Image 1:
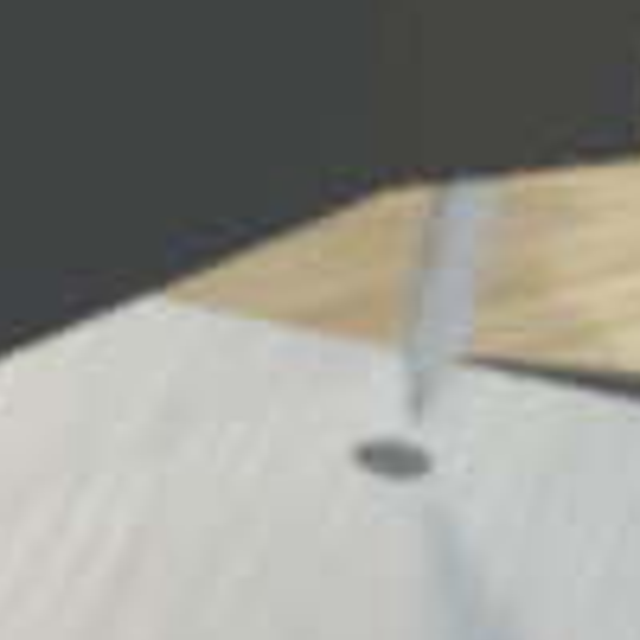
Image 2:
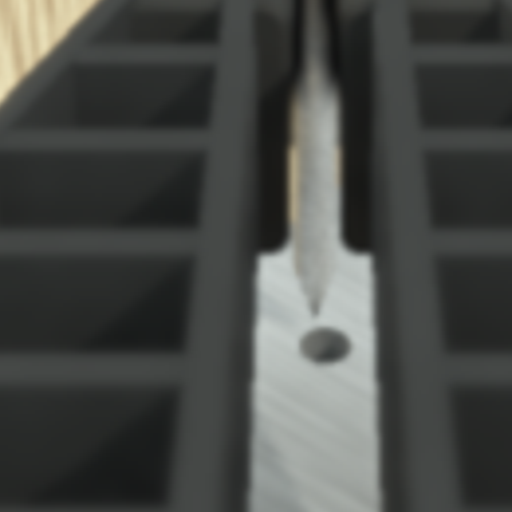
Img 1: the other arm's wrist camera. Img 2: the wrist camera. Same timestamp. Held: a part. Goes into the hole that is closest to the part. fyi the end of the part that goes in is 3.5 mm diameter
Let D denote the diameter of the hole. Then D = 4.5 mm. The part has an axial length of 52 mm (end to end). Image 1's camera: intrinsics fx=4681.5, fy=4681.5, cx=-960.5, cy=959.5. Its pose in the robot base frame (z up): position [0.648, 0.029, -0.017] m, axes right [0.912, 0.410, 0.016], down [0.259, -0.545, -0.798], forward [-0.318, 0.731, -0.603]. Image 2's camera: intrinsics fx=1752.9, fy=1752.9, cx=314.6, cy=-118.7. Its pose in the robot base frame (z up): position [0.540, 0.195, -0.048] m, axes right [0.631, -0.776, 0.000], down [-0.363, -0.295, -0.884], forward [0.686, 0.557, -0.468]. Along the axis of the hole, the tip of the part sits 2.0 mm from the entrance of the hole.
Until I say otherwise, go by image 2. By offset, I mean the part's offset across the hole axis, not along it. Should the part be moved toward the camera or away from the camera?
toward the camera
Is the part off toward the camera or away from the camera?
away from the camera
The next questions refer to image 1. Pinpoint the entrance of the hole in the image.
x=393, y=459
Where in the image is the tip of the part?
x=415, y=417
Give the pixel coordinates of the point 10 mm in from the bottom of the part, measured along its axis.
x=451, y=256
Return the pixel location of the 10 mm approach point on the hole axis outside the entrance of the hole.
x=428, y=300
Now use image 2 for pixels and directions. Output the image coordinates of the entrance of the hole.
x=325, y=345
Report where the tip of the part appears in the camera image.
x=315, y=315
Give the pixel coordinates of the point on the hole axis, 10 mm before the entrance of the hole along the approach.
x=325, y=251
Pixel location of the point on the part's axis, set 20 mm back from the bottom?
x=315, y=118
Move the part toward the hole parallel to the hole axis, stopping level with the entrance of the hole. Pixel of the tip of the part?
x=315, y=333
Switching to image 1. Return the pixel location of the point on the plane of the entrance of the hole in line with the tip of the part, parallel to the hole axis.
x=408, y=448
